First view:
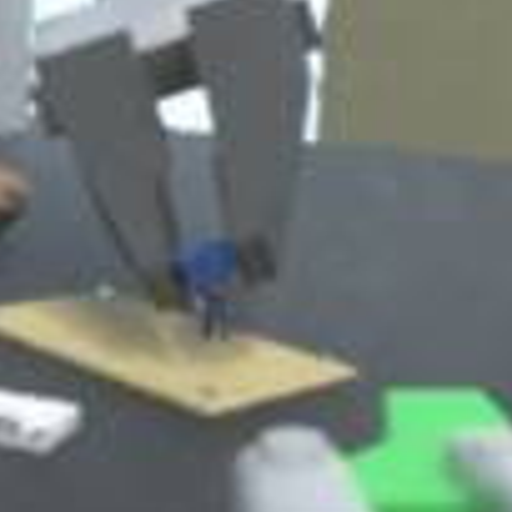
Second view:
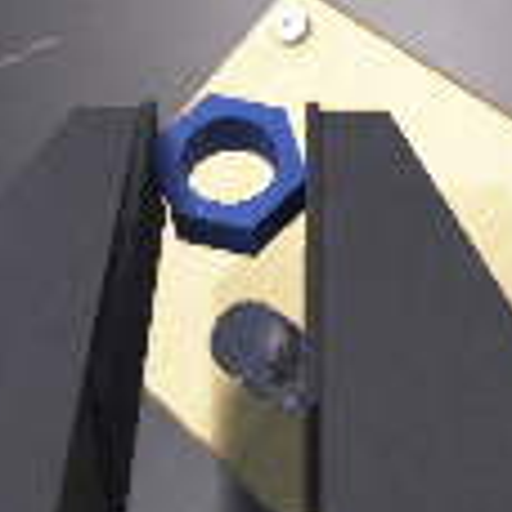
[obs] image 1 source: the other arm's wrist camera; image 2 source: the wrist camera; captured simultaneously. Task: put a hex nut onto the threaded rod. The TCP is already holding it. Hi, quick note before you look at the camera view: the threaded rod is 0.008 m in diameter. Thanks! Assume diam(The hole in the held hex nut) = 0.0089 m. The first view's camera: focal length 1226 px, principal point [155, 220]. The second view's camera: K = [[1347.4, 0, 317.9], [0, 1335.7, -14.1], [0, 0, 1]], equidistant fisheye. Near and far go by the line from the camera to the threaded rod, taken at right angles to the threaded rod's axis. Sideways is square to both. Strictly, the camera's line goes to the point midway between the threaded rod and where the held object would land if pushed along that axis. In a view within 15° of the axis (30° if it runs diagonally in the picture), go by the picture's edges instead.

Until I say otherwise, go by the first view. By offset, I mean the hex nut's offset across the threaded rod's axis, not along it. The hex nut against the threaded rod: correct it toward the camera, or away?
away
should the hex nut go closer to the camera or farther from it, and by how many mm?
farther from the camera, 13.4 mm
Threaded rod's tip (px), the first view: [213, 281]
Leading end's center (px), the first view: [211, 277]
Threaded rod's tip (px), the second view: [244, 337]
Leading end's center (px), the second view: [233, 191]
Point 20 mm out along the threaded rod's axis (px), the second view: [144, 264]
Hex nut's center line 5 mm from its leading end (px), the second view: [230, 167]
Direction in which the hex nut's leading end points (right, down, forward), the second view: [0.00, 0.58, 0.82]
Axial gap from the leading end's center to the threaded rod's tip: 3.9 mm
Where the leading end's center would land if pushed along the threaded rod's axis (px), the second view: [250, 207]
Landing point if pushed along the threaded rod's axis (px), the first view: [210, 294]
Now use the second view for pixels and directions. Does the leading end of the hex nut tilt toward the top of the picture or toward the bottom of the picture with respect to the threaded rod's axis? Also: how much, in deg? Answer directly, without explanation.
Down, 16°
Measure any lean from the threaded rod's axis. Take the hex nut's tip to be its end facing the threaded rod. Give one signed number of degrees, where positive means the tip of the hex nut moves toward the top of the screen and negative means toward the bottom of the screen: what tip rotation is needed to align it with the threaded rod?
16
